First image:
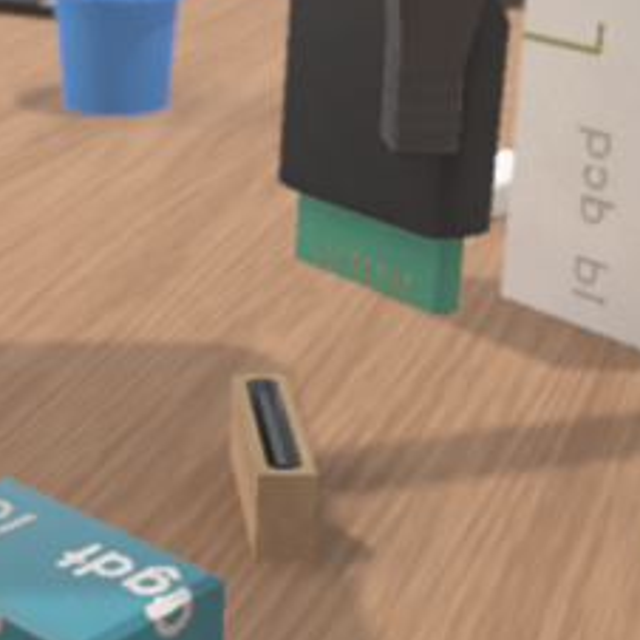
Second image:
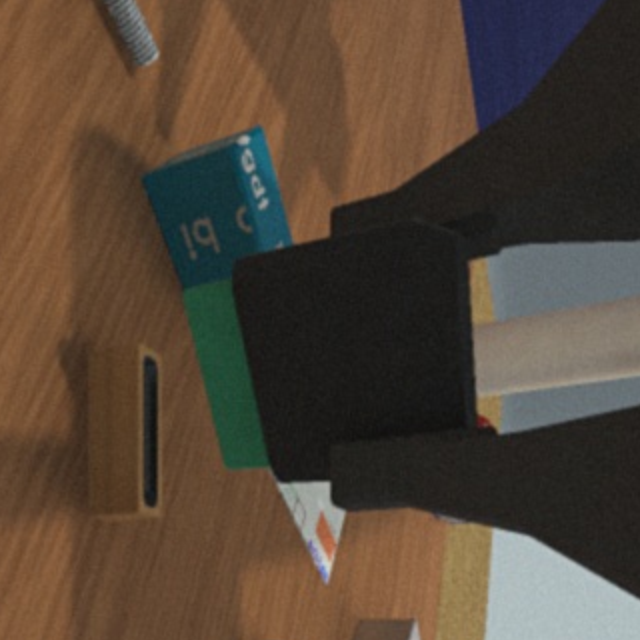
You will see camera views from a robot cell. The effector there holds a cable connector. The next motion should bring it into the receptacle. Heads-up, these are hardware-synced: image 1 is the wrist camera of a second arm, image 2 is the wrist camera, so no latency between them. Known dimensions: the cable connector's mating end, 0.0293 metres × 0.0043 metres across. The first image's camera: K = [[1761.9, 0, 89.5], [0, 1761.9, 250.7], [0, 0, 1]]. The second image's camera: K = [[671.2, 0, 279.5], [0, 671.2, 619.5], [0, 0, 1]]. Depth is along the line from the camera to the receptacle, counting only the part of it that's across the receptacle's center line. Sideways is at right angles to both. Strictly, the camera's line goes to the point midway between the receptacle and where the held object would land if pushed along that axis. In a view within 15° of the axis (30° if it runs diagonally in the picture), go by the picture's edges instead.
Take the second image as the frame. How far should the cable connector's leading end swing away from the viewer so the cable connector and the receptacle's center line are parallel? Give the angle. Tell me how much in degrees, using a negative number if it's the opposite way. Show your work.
Leading end at (210, 384)
30 mm back along its center line: (382, 361)
If it were straight, that would be at (384, 353)
The difference has a component of 2.6 px toward the viewer
At about 1.82 px/mm, that's 2.6 / 1.82 = 1.4 mm
Its back end leans asin(1.4 / 30) = 3° that way, so its leading end points away from the viewer
Answer: -3
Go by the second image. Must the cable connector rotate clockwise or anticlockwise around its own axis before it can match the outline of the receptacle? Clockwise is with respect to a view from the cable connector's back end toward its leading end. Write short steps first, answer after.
Across its leading end, its midline runs from (187, 288) to (230, 468)
Matched to the receptacle, that would run from (214, 295) to (206, 471)
So it's rolled about 31° anticlockwise
Answer: Clockwise
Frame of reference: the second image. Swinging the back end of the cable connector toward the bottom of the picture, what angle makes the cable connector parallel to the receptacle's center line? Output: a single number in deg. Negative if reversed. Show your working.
Leading end at (210, 384)
30 mm back along its center line: (382, 361)
If it were straight, that would be at (384, 353)
The difference has a component of 7.7 px toward the bottom of the picture
At about 7.22 px/mm, that's 7.7 / 7.22 = 1.1 mm
Its back end leans asin(1.1 / 30) = 2° that way, so its leading end points toward the top of the picture
Answer: -2
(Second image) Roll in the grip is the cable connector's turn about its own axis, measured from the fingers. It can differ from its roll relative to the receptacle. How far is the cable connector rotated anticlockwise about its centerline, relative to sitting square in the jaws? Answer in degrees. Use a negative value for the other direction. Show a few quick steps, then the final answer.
Across its leading end, its midline runs from (187, 288) to (230, 468)
Square in the fingers, that would run from (214, 295) to (206, 471)
So it's rolled about 31° anticlockwise
Answer: 31
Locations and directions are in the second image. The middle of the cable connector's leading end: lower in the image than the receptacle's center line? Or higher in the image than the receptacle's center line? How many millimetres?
Higher, 6.5 mm
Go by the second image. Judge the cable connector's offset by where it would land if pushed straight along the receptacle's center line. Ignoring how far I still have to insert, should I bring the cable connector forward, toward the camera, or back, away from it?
I should bring it back.
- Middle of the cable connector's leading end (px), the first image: (372, 283)
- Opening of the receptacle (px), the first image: (272, 421)
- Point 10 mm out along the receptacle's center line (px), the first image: (275, 353)
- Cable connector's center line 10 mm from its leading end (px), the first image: (378, 209)
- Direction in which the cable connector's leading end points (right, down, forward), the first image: [-0.03, 0.96, 0.28]
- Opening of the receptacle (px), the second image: (150, 432)
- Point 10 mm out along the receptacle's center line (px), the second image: (193, 425)
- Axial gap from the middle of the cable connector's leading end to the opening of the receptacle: 21.0 mm
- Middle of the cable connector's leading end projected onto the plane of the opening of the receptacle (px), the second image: (110, 401)
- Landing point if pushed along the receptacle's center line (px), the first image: (363, 428)
